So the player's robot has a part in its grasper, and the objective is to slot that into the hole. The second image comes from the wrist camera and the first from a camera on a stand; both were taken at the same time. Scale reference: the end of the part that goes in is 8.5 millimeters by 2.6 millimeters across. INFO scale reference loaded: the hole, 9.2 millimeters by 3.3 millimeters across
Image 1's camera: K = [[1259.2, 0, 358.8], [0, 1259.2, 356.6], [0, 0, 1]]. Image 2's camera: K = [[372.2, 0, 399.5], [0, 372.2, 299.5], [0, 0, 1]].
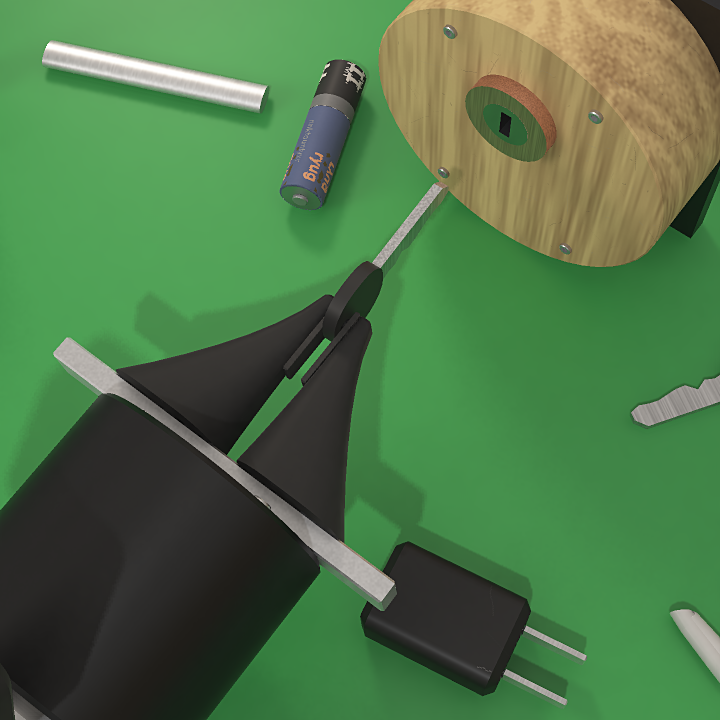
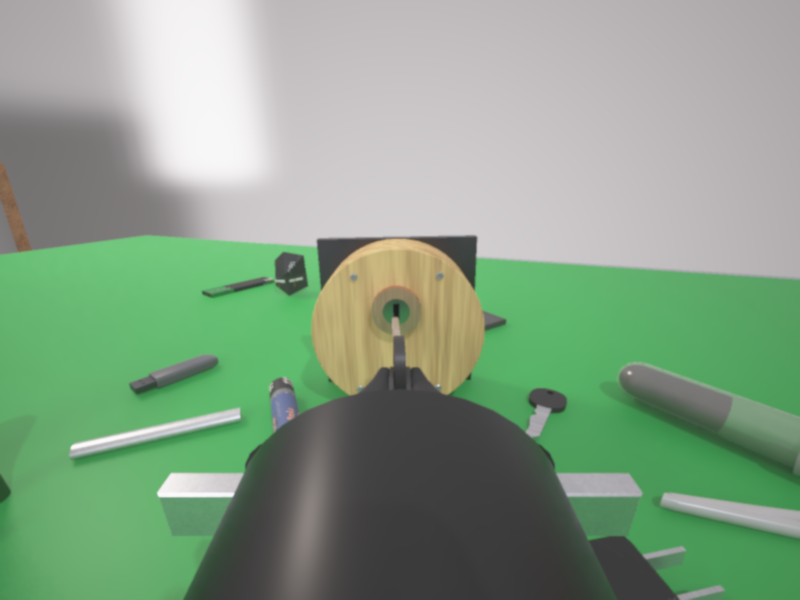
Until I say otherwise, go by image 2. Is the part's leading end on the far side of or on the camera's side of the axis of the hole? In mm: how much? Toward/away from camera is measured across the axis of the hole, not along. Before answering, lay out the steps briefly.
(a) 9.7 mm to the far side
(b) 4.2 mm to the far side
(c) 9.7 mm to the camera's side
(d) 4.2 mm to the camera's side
Image 2: tip at (395, 324), hole at (396, 312)
Image 1: tip at (444, 186), hole at (505, 124)
Let g be the gap along the axis, d the offset away from image 2's camera, and s the offset to the right in image 2
s ≈ -0.4 mm
In image 2 it looks 5.5 mm out along the axis: 0.34 g + 0.94 d = 5.5
In image 1 it looks 21.9 mm out along the axis: 0.86 g + 0.49 d - 0.14 s = 21.9
Solving: g = 27.8 mm, d = -4.2 mm
Final answer: d
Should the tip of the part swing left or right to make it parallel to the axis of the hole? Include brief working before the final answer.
Tip at (395, 324)
50 mm back along its center line: (400, 380)
If it were straight, that would be at (392, 380)
The difference has a component of 7.7 px right
At about 3.08 px/mm, that's 7.7 / 3.08 = 2.5 mm
Its rear end leans asin(2.5 / 50) = 3° that way, so its tip points left
Final answer: Right
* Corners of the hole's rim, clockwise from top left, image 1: (501, 111), (511, 117), (509, 137), (499, 131)
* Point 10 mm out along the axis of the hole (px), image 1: (483, 149)
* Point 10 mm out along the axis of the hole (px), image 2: (396, 318)
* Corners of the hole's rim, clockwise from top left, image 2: (393, 303), (399, 303), (399, 320), (393, 320)
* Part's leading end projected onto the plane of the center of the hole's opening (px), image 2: (395, 304)
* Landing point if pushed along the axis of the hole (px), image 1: (505, 115)
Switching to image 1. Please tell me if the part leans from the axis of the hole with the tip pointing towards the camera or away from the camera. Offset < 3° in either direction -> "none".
none
